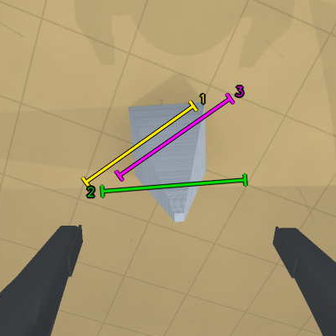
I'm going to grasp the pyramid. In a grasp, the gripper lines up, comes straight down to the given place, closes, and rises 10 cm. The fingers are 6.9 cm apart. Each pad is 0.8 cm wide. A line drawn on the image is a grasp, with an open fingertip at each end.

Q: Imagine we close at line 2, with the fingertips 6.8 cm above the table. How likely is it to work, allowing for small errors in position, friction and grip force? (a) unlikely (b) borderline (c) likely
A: c
